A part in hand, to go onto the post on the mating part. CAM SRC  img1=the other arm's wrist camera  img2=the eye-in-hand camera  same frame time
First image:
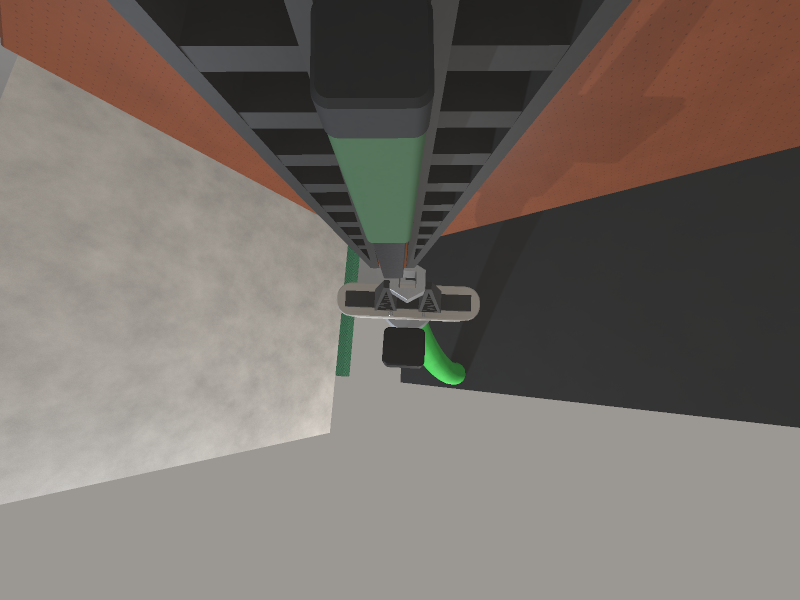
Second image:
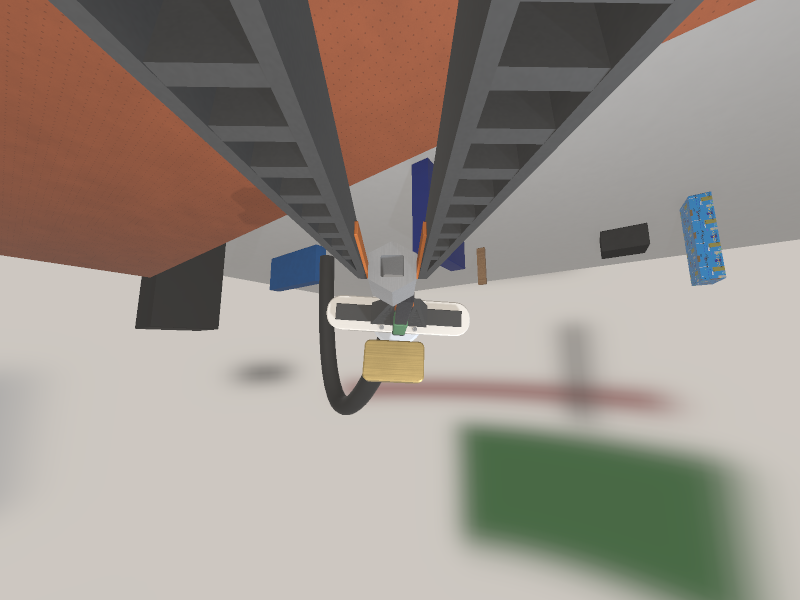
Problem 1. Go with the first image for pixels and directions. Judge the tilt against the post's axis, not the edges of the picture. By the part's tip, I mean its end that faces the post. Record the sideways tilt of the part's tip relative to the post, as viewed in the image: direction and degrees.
Left, 2°

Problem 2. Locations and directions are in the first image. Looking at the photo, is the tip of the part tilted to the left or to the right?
To the left.

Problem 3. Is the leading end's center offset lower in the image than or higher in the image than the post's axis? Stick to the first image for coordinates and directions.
Lower

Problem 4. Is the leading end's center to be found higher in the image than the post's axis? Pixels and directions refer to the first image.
No

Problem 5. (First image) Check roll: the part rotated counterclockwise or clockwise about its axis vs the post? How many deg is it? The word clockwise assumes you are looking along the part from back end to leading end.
3° counterclockwise

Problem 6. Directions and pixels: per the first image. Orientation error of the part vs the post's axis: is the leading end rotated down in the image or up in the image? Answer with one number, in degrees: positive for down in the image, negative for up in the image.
-1

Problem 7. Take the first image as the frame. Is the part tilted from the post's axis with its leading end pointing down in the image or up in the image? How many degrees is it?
1° up

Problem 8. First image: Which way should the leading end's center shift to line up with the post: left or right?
Left

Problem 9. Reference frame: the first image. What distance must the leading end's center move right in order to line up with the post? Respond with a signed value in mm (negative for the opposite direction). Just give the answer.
-7.8
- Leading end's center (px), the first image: [407, 279]
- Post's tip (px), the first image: [393, 268]
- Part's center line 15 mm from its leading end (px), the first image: [407, 283]
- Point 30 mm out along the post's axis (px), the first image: [394, 278]
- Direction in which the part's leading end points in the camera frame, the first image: [-0.03, -0.08, -1.00]
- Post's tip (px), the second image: [406, 294]
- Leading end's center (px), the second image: [393, 284]
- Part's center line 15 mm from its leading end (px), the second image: [392, 272]
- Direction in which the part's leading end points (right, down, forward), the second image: [-0.01, 0.26, 0.97]
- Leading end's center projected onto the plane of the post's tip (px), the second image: [392, 296]
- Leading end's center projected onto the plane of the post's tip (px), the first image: [409, 272]

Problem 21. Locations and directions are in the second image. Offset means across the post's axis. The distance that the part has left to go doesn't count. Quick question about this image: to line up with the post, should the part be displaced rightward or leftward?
It should be displaced rightward.

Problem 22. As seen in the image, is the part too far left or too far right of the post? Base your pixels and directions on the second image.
Too far left
